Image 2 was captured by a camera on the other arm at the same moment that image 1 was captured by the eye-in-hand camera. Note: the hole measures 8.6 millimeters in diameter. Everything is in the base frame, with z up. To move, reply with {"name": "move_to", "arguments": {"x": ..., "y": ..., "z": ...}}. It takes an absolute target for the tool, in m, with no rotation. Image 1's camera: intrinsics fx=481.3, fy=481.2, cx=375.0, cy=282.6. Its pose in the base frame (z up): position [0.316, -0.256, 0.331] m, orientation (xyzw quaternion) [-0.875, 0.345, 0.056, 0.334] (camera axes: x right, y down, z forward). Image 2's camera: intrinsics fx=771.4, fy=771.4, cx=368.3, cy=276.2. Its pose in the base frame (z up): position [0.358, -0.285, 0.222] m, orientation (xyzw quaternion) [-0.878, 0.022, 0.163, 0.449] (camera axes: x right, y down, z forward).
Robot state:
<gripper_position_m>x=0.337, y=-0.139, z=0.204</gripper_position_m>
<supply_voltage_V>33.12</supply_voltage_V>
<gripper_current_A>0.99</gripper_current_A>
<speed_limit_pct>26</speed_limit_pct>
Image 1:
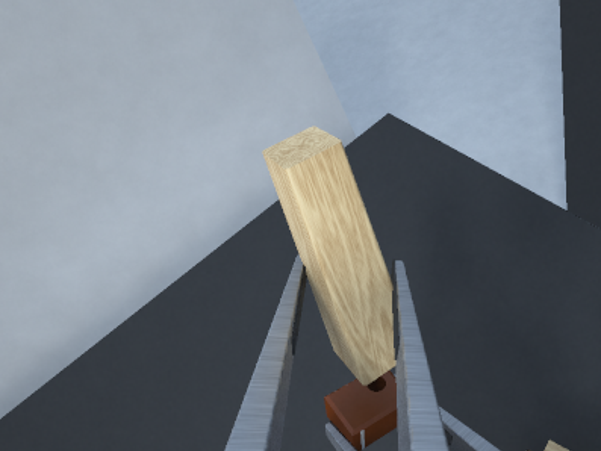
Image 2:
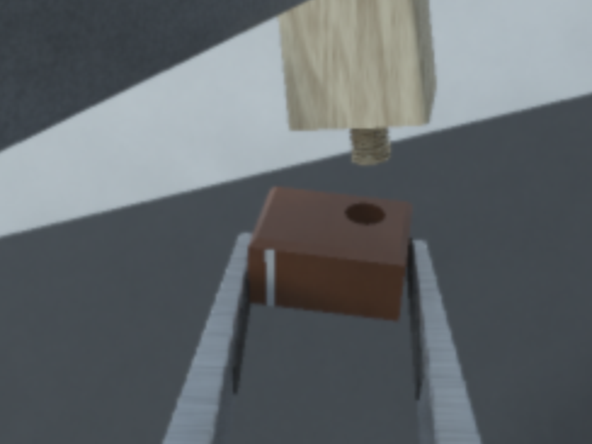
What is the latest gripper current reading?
0.99 A
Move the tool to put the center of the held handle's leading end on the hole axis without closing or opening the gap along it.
{"name": "move_to", "arguments": {"x": 0.337, "y": -0.137, "z": 0.204}}
